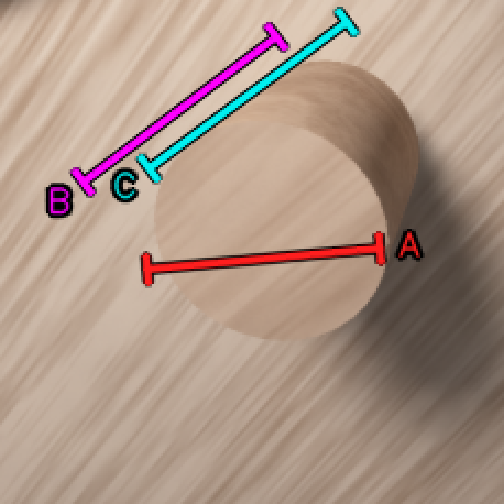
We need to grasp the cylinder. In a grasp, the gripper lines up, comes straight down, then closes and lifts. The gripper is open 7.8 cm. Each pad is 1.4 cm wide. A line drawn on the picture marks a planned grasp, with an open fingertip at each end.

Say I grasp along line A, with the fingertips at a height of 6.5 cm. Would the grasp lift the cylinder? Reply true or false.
false
